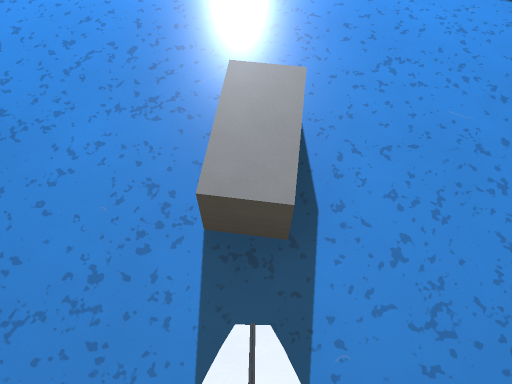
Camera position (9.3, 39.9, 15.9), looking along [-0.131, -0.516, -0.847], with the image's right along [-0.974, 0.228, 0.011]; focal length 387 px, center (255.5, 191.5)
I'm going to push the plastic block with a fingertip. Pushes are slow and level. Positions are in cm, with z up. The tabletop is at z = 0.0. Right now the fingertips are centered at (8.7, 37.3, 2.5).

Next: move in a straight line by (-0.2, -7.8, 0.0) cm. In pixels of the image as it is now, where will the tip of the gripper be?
(215, 153)

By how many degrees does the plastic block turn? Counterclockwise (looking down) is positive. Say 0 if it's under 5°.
-16

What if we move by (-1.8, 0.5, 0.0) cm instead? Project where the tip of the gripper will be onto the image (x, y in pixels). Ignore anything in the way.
(309, 341)

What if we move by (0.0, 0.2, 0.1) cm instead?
(254, 345)

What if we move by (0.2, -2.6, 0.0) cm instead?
(231, 265)

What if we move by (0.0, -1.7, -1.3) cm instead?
(242, 299)

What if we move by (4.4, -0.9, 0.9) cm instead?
(105, 335)
